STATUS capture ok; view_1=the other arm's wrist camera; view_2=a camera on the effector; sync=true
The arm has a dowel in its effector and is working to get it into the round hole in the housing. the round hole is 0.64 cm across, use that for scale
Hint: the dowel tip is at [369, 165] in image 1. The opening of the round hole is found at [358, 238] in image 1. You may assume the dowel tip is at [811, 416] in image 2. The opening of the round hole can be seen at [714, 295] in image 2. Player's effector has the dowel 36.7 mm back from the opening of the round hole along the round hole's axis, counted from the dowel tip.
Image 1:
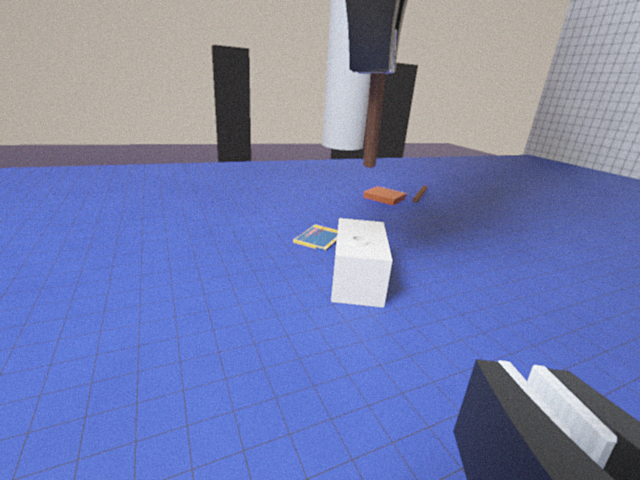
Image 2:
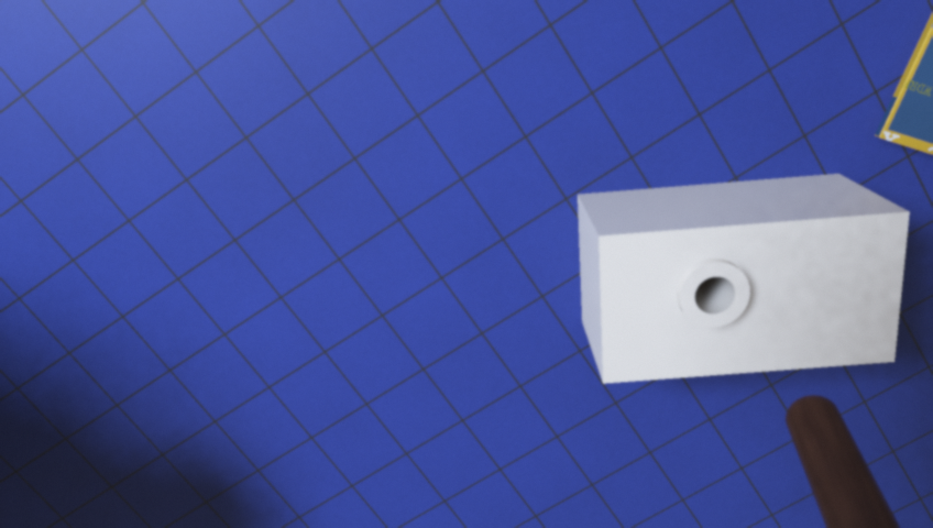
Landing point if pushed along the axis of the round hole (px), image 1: [360, 237]

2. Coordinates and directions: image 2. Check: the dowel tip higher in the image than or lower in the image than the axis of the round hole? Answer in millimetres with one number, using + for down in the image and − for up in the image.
+1

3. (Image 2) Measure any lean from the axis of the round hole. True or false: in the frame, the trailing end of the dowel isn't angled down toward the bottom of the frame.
True
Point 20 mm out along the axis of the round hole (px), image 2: [757, 350]
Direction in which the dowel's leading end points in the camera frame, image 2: [0.18, -0.30, 0.94]
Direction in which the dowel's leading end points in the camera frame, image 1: [-0.01, 0.82, 0.57]
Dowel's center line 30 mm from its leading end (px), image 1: [375, 96]
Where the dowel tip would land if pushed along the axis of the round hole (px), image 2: [719, 299]
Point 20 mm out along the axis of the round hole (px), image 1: [363, 200]
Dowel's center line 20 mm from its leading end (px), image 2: [857, 516]

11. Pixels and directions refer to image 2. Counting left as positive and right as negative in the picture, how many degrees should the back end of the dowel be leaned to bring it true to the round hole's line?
-10.3°

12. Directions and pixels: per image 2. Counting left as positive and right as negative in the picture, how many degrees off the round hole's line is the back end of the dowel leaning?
10.3°
